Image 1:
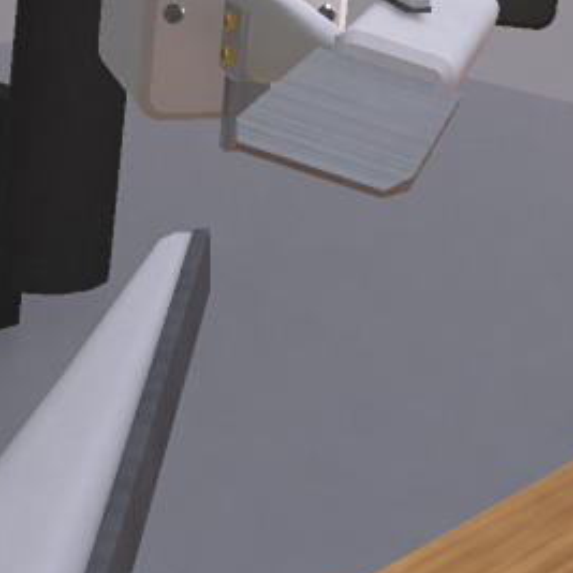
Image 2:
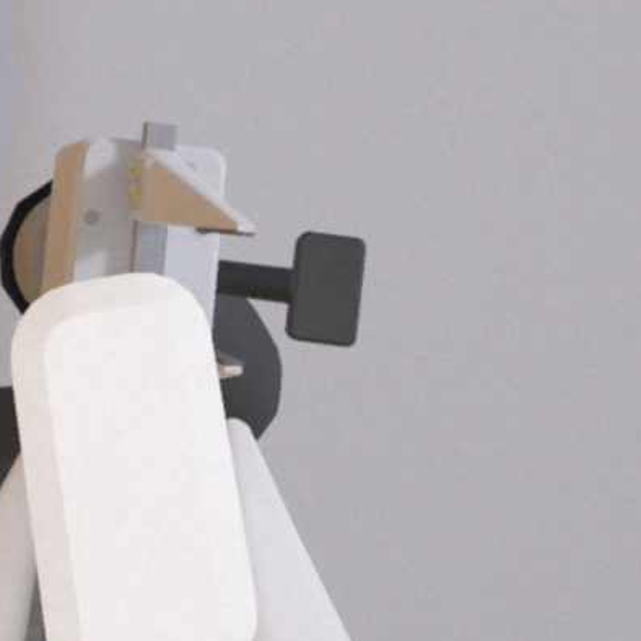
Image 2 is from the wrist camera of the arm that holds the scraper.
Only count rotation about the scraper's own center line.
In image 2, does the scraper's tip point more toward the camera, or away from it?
Away
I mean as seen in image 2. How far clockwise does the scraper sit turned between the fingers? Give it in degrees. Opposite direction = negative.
-12
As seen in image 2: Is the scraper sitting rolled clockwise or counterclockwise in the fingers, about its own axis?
Counterclockwise
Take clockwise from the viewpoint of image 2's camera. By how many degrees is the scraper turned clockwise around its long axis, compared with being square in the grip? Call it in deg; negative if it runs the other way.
-12
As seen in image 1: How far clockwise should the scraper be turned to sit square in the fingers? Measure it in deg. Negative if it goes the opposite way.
-12
